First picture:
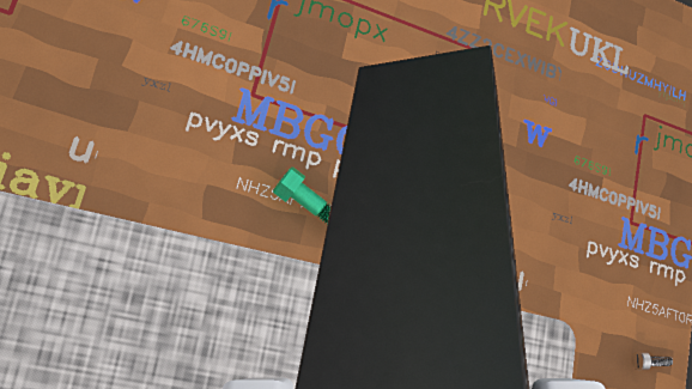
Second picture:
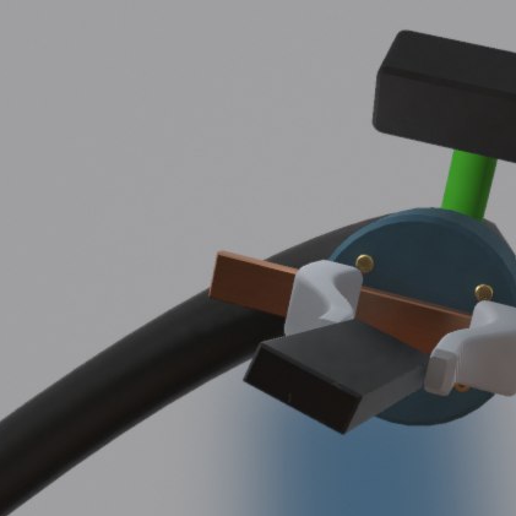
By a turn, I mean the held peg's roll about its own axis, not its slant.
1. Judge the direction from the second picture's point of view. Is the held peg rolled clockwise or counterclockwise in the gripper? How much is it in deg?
clockwise, 12 deg
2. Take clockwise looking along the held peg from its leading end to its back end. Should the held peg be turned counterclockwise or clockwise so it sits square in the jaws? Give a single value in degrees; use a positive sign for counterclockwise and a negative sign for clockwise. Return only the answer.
12
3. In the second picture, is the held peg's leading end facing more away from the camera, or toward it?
toward
